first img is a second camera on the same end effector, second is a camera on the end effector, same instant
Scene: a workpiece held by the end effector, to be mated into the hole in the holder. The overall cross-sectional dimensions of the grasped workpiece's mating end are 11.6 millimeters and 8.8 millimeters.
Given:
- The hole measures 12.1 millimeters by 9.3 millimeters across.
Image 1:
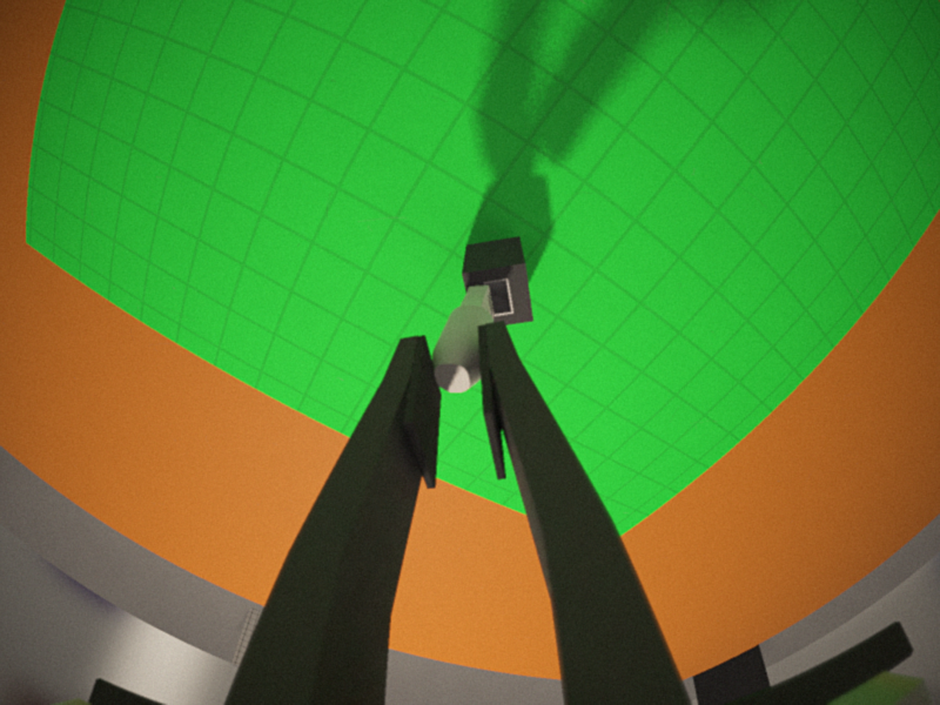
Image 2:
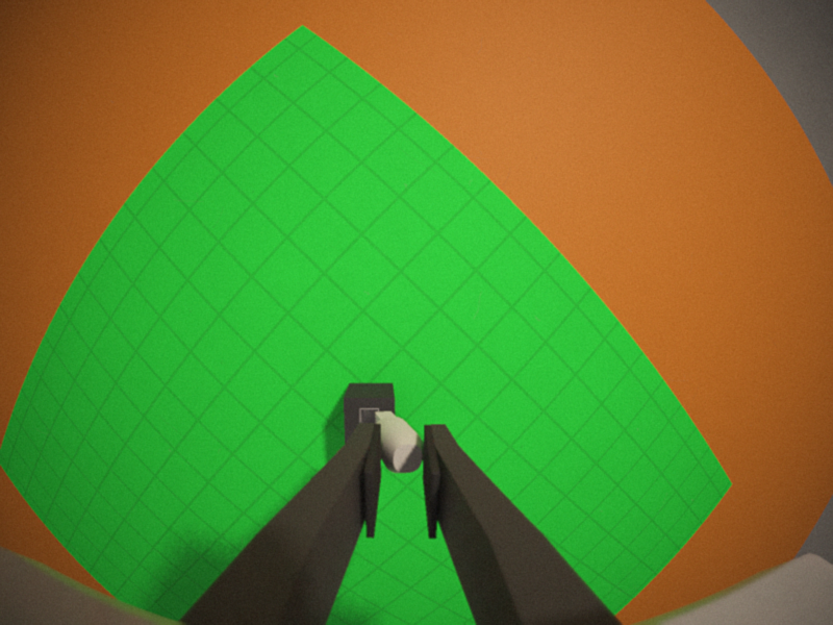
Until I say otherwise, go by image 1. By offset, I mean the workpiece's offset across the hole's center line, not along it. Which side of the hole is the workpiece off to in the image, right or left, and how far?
Left, 6 mm
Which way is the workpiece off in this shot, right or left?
It's off to the left.
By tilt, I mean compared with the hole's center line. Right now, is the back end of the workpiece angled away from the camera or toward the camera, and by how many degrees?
Away from the camera, 4.5 degrees
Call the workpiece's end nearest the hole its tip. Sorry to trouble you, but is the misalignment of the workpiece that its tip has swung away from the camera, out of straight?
No
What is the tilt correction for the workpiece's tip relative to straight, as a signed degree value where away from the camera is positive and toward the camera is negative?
+4.5°
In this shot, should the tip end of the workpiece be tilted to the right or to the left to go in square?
It should be tilted to the left.
